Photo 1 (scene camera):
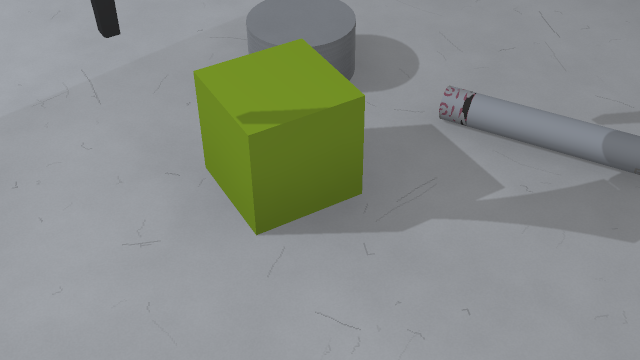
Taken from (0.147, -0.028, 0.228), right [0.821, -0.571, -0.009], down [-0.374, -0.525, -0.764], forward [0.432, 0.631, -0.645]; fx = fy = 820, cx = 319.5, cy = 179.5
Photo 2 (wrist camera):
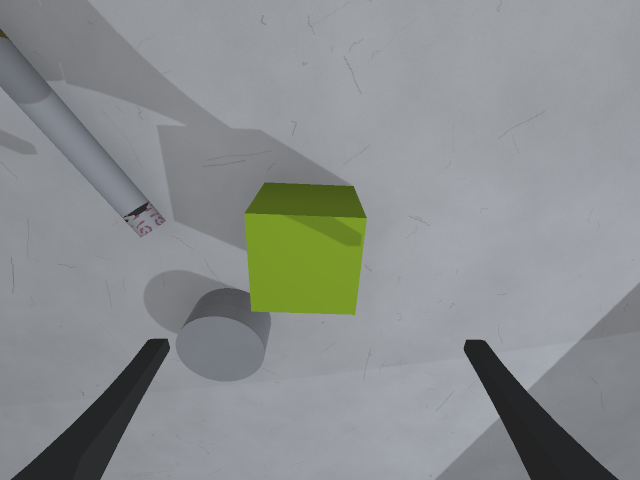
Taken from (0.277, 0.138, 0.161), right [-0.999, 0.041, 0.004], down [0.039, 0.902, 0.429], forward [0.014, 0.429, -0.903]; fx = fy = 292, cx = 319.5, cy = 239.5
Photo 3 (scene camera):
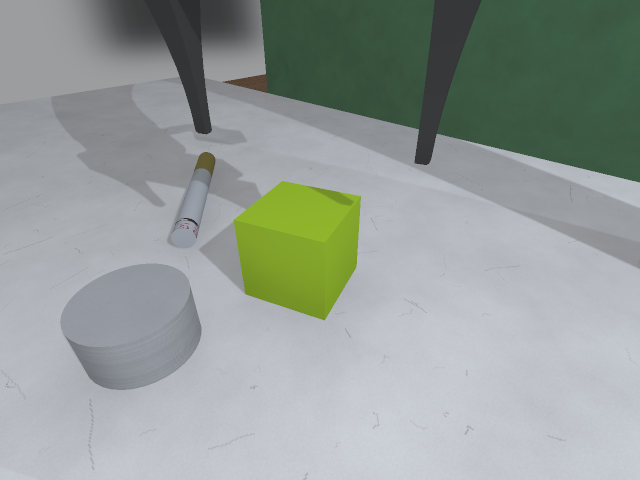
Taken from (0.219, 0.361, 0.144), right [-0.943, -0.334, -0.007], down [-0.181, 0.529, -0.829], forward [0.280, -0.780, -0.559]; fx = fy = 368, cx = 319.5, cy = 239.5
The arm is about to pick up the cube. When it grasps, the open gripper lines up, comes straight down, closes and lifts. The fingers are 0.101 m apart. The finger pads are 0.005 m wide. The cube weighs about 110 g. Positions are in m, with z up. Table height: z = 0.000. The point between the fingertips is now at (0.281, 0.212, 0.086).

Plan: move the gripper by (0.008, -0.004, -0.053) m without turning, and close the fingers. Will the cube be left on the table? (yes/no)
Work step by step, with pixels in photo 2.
Open fingertips: (200, 257) and (403, 258)
Their height above the table: 0.034 m
Way in: clear.
The fingers overlap it by 0.016 m from their tips.
Width at the pads: 0.049 m
Once gripped, the pads press on it head-on.
Weight: about 110 g
Center of mass: (306, 243), 0.004 m horizontally from the middle of where it's gripped
The pads can hold that.
Answer: no

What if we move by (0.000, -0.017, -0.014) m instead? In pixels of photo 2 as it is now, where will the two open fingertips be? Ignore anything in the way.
(175, 279) and (454, 280)

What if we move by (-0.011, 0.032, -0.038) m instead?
(242, 333) and (442, 334)
